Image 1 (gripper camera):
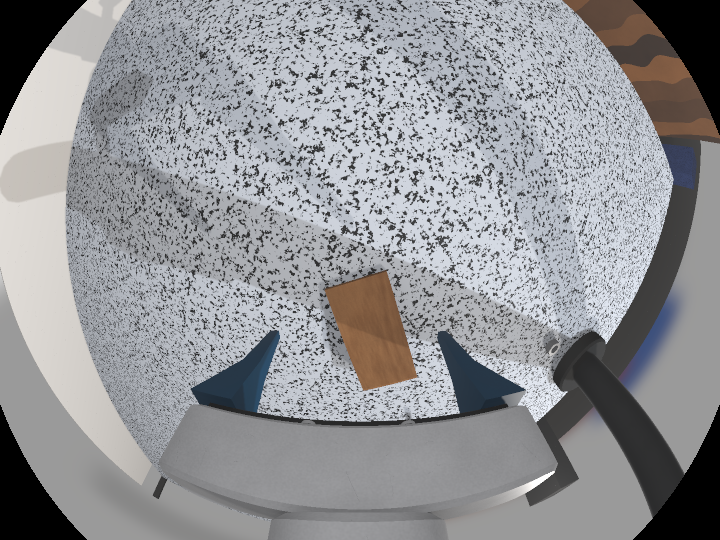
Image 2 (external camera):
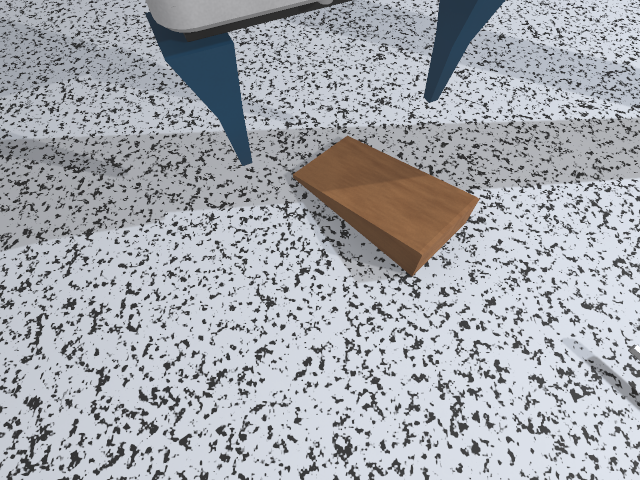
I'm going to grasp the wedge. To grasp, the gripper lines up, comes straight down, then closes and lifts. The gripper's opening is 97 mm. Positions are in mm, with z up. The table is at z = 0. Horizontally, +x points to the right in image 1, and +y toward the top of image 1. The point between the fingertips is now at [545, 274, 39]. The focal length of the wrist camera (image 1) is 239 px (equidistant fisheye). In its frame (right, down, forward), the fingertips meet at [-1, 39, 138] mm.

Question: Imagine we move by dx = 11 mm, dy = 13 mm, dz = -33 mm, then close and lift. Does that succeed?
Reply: No

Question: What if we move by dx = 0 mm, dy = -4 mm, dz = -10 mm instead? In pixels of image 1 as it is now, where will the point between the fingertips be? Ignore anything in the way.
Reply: [358, 331]

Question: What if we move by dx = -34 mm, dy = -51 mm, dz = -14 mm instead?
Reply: [314, 376]

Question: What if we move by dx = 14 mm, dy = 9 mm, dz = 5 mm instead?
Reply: [383, 328]

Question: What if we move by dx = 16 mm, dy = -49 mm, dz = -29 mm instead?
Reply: [378, 362]
